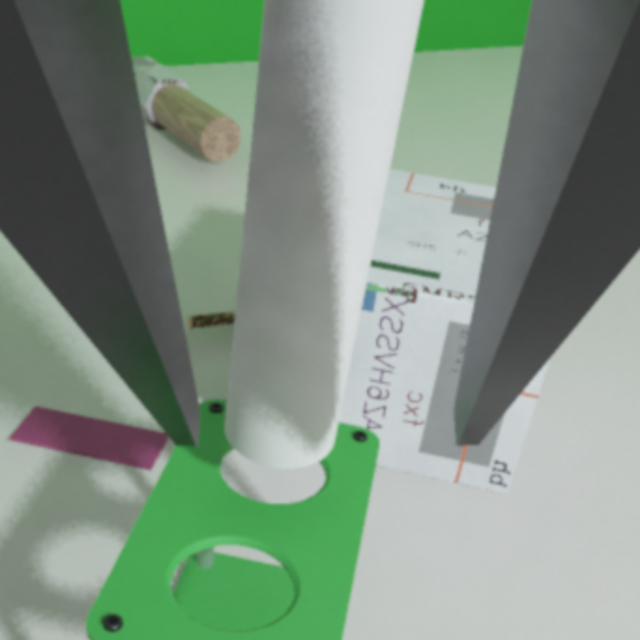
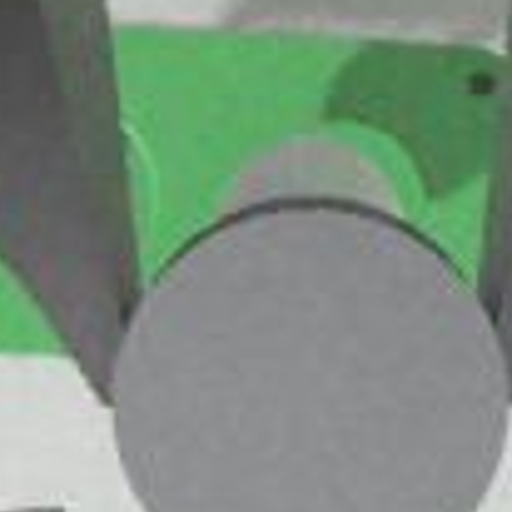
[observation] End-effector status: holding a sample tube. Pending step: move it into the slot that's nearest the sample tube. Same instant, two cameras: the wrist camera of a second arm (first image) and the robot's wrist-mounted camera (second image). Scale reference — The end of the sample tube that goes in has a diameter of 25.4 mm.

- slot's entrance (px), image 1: (273, 466)
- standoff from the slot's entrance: 14.5 mm
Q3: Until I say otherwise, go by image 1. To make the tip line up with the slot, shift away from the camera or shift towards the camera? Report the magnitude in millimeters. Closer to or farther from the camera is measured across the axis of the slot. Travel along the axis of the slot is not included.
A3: 6.5 mm away
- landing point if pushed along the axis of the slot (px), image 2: (298, 216)
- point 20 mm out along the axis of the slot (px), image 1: (281, 398)
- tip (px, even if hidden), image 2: (308, 224)
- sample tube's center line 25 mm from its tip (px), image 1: (292, 345)
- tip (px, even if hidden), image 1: (279, 433)
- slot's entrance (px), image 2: (341, 209)
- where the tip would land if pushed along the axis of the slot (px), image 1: (273, 483)
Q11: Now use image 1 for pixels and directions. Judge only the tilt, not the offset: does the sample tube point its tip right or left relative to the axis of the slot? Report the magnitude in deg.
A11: 1° left
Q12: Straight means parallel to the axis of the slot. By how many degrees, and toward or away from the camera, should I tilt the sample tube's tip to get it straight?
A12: 6 degrees, toward the camera.
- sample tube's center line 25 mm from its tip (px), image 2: (308, 246)
